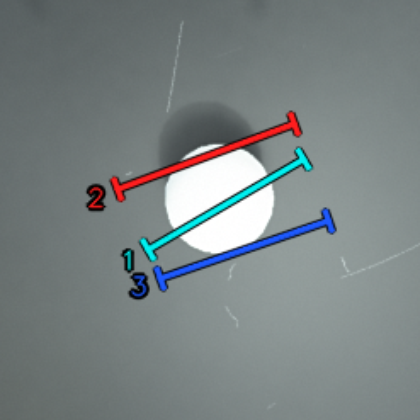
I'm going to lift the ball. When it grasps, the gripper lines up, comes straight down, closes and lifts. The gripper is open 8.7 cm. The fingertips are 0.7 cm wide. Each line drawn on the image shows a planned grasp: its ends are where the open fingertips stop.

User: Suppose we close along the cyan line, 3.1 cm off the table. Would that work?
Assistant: Yes.
